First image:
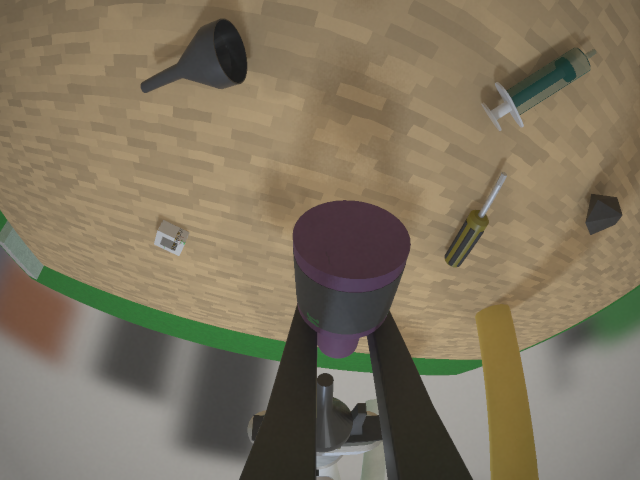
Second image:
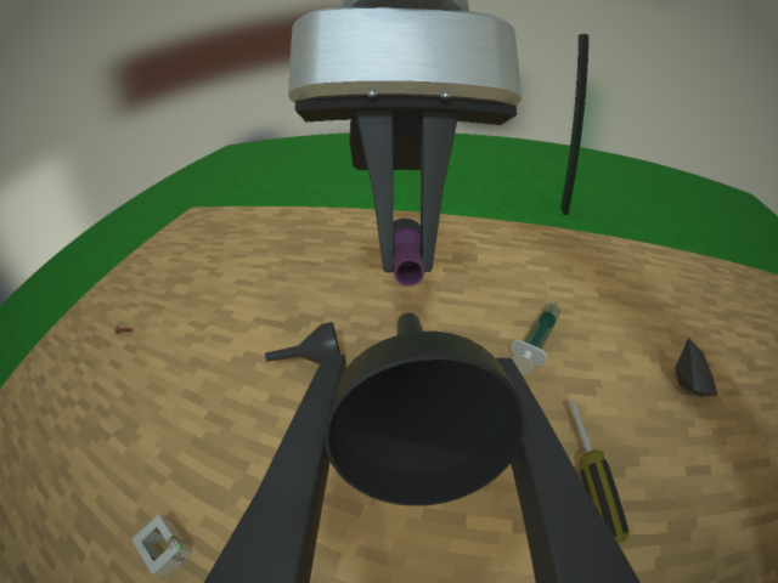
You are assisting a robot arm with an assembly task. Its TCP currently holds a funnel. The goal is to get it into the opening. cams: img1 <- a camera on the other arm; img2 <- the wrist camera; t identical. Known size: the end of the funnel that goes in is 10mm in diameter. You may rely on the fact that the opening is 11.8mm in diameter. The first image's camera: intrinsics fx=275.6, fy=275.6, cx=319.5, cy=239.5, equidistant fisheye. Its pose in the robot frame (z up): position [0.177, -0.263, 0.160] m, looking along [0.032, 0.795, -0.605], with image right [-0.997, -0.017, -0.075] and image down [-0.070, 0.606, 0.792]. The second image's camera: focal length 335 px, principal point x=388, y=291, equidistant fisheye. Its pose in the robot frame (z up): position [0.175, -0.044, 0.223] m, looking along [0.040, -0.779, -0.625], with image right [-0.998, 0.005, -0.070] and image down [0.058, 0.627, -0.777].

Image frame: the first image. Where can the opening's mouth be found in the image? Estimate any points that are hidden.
x=337, y=339
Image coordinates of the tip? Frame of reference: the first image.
x=325, y=379
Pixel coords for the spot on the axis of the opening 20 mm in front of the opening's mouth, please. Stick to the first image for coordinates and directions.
x=334, y=361
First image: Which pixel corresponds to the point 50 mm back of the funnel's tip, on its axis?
x=322, y=419
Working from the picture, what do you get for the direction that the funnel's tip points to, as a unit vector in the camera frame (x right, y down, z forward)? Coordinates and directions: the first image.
[0.02, -0.87, -0.50]
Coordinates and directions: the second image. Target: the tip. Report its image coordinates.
x=408, y=323
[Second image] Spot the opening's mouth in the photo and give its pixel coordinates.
x=409, y=272
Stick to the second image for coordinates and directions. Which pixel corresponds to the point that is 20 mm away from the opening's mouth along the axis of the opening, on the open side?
x=412, y=292
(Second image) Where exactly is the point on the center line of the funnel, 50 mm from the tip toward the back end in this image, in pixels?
x=421, y=407
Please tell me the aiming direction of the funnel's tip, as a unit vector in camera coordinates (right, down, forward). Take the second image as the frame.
[0.00, -0.27, 0.96]
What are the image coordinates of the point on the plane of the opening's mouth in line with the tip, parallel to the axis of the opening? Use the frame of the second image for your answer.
x=403, y=272
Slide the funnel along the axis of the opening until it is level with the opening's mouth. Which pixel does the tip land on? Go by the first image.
x=329, y=340
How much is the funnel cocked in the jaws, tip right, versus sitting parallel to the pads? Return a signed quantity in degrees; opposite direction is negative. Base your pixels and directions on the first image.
-2
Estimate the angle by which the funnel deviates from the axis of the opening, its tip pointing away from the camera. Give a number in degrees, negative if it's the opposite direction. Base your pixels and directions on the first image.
+12
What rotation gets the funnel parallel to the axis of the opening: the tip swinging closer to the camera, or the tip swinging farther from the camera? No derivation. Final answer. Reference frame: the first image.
Closer
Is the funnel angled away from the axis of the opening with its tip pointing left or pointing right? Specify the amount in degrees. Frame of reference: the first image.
Left, 2°
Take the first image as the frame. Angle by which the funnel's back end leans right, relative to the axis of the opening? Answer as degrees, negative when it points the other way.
+2
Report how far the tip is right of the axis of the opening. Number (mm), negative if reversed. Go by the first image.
-3
